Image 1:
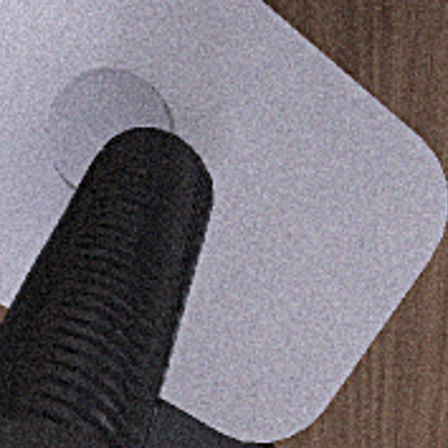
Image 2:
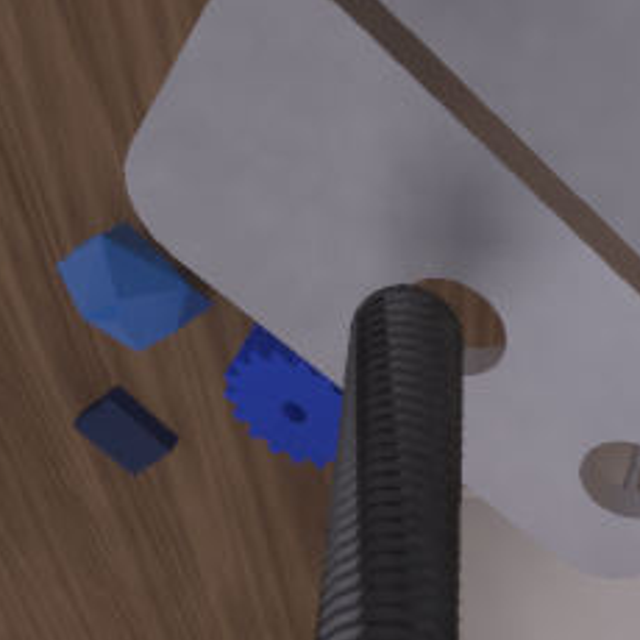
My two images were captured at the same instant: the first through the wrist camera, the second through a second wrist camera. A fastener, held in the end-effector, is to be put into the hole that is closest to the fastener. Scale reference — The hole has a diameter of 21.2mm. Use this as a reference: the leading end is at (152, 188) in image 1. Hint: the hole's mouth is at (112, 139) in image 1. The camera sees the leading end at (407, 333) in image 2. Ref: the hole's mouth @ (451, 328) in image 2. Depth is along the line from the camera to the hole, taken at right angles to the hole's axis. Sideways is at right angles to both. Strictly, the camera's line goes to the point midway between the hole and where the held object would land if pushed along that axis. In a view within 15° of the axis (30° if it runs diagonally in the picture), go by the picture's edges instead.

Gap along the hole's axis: 10.3 mm
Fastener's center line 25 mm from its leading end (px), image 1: (128, 248)

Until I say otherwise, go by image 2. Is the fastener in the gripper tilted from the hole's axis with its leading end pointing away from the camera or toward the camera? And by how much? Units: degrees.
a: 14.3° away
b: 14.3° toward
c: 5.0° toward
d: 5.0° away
a

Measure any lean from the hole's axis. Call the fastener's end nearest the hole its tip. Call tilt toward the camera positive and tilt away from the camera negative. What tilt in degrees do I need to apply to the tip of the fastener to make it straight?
+14.3°
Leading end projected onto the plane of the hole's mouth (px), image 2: (426, 296)

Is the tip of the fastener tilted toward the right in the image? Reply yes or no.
no

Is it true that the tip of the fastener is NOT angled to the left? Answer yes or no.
no

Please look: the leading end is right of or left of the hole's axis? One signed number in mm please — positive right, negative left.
-6.4

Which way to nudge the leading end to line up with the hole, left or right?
Right
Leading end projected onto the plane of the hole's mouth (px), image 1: (143, 176)
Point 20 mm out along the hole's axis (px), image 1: (129, 160)
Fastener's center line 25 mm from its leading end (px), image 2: (402, 421)

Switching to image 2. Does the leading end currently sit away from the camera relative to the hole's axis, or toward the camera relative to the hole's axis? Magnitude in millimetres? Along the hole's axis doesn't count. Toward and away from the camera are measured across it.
Toward, 3.7 mm

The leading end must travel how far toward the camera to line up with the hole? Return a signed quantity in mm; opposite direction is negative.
-3.7

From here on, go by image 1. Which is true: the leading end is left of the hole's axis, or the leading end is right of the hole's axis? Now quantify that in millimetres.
Right, 4.4 mm

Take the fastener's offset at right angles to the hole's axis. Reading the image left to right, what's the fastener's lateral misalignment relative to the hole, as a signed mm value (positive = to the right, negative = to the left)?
+4.4 mm
